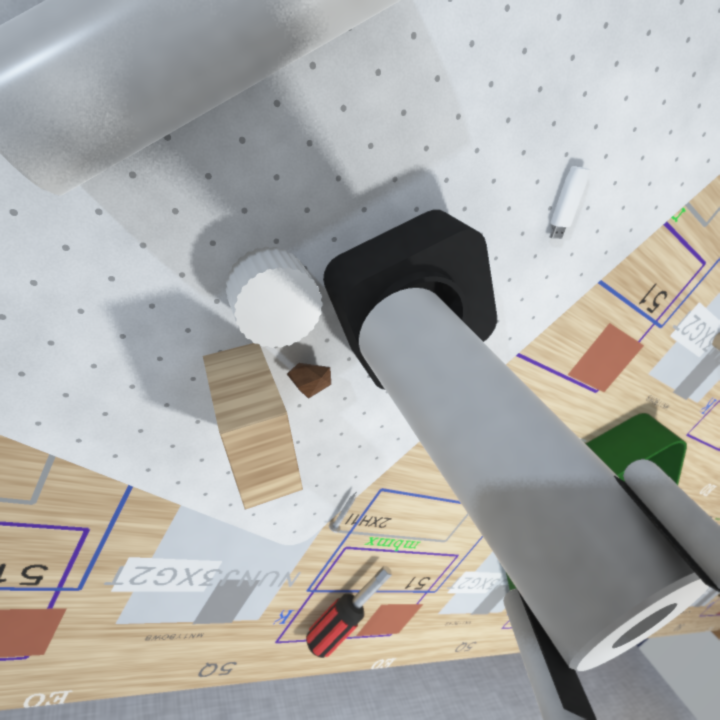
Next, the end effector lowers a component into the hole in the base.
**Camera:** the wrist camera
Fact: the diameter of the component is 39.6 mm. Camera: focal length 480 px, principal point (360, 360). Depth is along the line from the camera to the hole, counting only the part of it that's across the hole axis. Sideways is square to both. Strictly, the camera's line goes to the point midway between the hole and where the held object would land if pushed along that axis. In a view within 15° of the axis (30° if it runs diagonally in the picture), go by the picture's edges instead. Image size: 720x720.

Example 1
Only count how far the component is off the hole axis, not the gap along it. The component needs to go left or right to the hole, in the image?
Right
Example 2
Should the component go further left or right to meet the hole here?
right
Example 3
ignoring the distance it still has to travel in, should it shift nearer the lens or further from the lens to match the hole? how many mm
further from the lens, 11 mm
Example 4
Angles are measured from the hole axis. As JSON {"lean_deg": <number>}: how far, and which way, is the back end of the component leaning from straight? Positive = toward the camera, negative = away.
{"lean_deg": -5}
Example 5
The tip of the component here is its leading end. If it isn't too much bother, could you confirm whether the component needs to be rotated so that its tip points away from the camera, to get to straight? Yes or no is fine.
Yes
